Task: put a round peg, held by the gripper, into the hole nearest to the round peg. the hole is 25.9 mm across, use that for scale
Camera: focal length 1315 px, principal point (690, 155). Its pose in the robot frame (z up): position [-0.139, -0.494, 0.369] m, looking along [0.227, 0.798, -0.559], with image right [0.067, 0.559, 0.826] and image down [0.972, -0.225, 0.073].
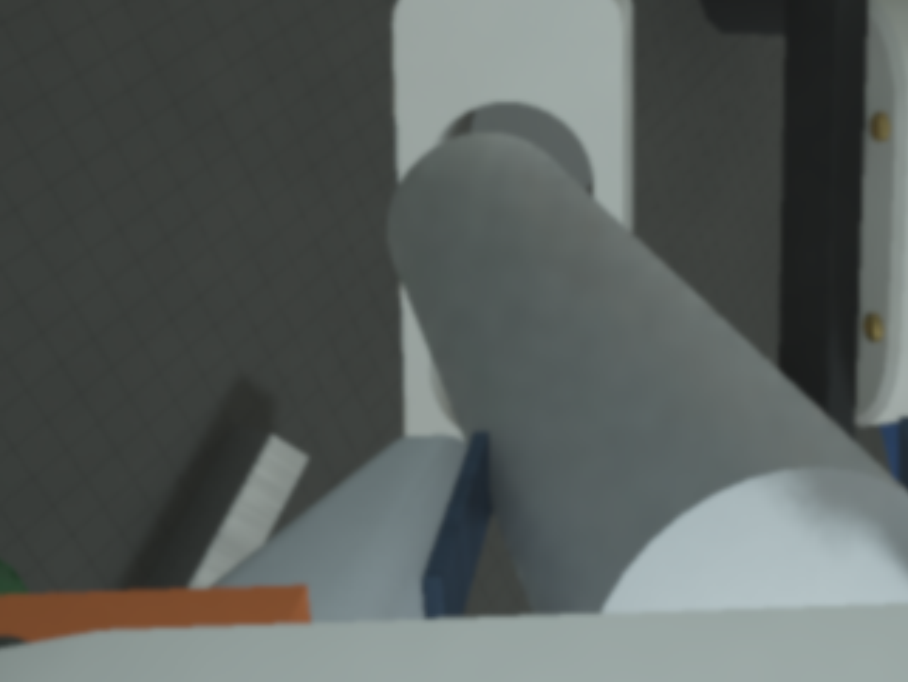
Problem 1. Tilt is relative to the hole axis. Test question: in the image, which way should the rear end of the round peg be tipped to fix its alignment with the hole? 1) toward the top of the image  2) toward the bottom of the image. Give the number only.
1
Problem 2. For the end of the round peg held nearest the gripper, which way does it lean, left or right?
right
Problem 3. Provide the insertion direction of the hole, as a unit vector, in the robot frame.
[0.06, 0.82, -0.57]
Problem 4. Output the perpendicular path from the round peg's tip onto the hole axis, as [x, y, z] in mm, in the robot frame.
[0.0, 0.0, 0.0]
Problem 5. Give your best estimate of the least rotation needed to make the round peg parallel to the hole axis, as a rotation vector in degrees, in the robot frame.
[18, -3, -3]
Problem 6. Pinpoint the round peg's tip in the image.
(483, 225)
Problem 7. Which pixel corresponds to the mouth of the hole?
(509, 185)
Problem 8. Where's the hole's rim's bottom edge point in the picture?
(511, 268)
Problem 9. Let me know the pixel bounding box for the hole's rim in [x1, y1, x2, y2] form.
[424, 102, 593, 267]
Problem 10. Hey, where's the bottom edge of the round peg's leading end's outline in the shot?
(485, 315)
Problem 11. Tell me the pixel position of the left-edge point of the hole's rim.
(424, 186)
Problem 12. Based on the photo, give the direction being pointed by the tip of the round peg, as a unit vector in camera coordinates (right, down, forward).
[-0.32, -0.21, 0.92]
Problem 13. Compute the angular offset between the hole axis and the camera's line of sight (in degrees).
13
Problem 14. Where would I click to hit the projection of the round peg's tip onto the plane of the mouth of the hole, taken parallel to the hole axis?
(509, 185)
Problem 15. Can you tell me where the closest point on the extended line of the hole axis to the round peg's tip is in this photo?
(483, 225)
